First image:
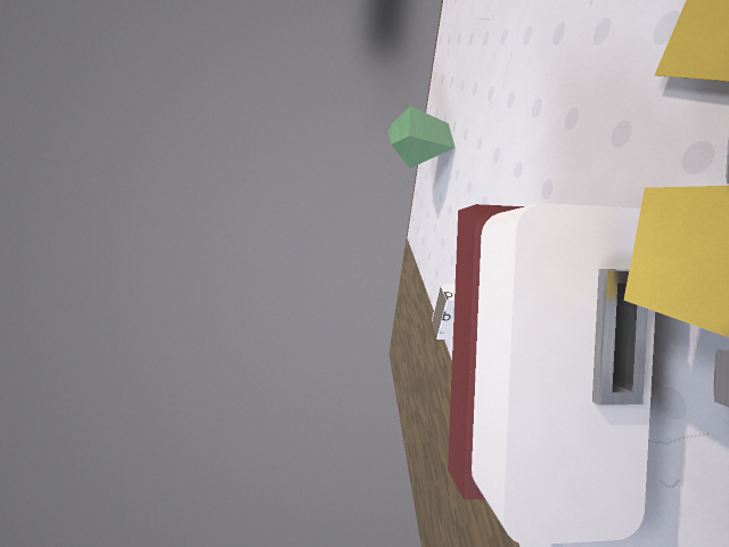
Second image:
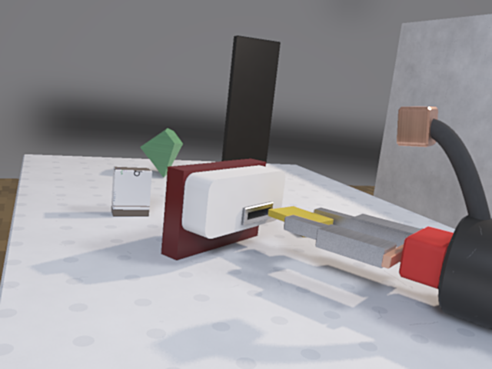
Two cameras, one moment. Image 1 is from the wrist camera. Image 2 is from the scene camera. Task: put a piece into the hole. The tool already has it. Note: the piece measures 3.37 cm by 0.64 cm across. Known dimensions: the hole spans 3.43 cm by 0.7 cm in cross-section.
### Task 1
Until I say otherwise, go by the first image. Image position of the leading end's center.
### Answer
[643, 245]

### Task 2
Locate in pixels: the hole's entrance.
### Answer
[625, 338]

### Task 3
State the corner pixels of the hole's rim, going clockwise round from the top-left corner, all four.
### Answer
[617, 282], [638, 283], [632, 392], [612, 392]

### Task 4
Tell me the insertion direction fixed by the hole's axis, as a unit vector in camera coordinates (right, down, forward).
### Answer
[-0.11, -0.03, 0.99]

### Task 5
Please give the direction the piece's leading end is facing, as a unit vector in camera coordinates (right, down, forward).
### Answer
[-0.10, -0.18, 0.98]

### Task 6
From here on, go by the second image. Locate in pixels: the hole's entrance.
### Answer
[259, 213]

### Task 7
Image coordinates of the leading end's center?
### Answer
[280, 210]

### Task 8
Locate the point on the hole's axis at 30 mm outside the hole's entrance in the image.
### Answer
[287, 222]

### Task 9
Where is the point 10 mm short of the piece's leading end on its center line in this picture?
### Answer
[288, 213]

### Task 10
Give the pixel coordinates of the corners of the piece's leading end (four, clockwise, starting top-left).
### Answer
[268, 209], [293, 205], [292, 212], [267, 216]

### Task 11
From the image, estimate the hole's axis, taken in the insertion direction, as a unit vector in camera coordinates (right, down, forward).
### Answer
[-0.78, -0.21, 0.58]

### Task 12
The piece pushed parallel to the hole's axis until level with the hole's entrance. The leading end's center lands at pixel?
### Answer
[277, 209]

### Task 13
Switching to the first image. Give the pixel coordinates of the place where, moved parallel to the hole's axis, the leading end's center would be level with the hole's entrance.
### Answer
[631, 246]

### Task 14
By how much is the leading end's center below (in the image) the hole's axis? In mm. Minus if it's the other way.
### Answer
-29

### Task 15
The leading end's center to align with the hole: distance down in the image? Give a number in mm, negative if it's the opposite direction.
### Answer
29

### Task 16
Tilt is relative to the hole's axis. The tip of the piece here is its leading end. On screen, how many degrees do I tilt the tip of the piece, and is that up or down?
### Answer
9°, down
